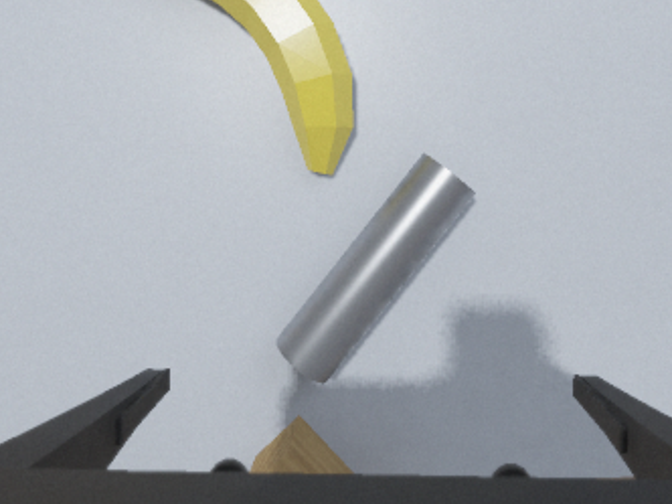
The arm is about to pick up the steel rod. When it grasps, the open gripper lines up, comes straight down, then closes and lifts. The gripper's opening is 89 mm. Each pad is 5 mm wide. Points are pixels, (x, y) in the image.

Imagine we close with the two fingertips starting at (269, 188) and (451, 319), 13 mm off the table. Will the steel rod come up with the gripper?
Yes.
